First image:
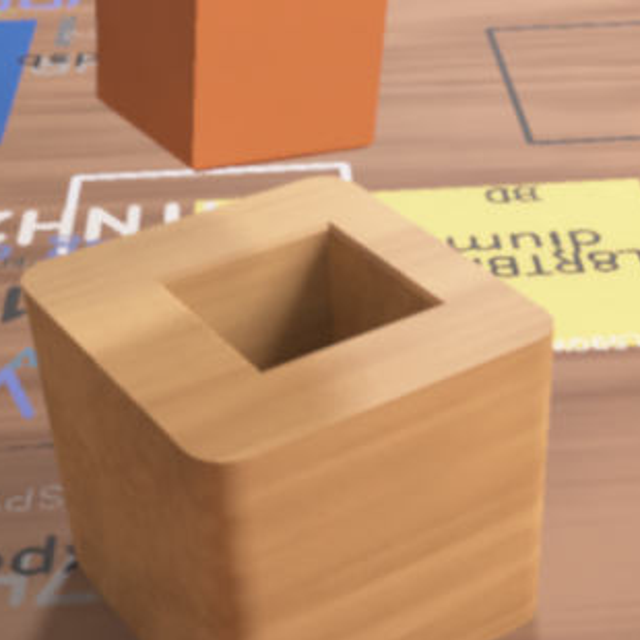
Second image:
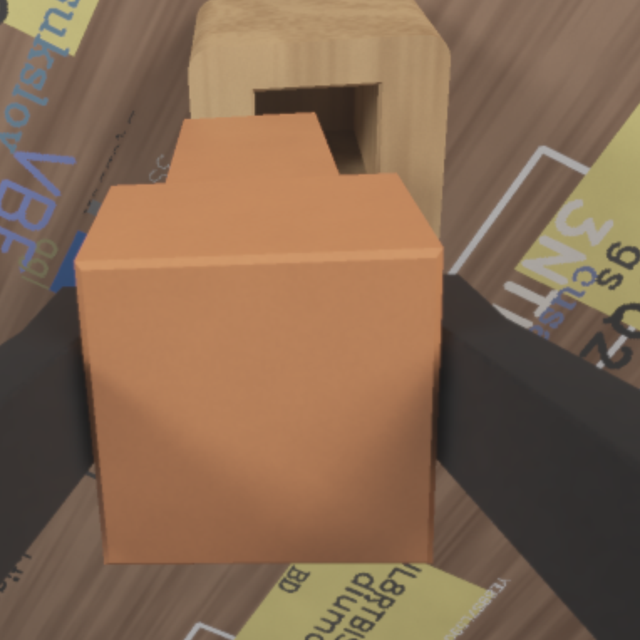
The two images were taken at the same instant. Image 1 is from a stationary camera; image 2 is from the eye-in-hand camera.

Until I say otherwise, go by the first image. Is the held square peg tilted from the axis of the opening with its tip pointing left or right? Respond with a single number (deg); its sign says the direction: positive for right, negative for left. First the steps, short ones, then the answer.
Tip at [233, 127]
10 mm back along its center line: [236, 69]
If it were straight, that would be at [228, 70]
The difference has a component of 7.4 px right
At about 5.98 px/mm, that's 7.4 / 5.98 = 1.2 mm
Its tail end leans asin(1.2 / 10) = 7° that way, so its tip points left
Answer: -7
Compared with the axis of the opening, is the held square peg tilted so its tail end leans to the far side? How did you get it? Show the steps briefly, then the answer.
If it were straight, the held square peg would be seen about 66° from end-on
It's seen about 70° from end-on
Its tail end leans 70 - 66 = 4° to the far side, so its tip points to the near side
Answer: yes
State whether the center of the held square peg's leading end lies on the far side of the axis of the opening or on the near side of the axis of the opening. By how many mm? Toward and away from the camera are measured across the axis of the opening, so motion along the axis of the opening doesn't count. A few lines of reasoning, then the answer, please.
The first image: tip at [233, 127], opening at [296, 291]
The second image: tip at [251, 178], opening at [316, 147]
Let g be the gap along the axis, d the offset away from the first image's camera, and s the offset to the right in the first image
s ≈ -8.7 mm
In the first image it looks 28.5 mm out along the axis: 0.87 g + 0.5 d + 0.01 s = 28.5
In the second image it looks 4.4 mm out along the axis: 0.36 g - 0.59 d - 0.72 s = 4.4
Solving: g = 23.0 mm, d = 17.2 mm
Answer: 17.2 mm to the far side
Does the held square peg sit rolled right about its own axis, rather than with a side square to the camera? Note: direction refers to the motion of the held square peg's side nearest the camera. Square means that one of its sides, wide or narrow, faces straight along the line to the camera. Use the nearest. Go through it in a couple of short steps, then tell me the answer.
Across its tip, its midline runs from [148, 138] to [312, 117]
Square to the camera, that would run from [138, 120] to [327, 134]
So it's rolled about 31° right
Answer: yes
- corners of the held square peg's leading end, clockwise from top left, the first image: [105, 106], [266, 87], [363, 148], [195, 173]
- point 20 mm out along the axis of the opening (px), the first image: [290, 185]
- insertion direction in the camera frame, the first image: [0.01, 0.78, 0.63]
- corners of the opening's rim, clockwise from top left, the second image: [254, 92], [379, 85], [375, 200], [257, 204]
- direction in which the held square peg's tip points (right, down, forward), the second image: [0.09, -0.34, 0.94]
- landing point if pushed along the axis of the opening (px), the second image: [250, 148]
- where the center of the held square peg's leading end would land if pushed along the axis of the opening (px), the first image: [244, 246]
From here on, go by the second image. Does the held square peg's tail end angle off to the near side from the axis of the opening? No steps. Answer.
yes
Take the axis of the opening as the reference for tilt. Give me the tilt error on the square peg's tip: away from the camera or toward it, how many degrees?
Away from the camera, 8°
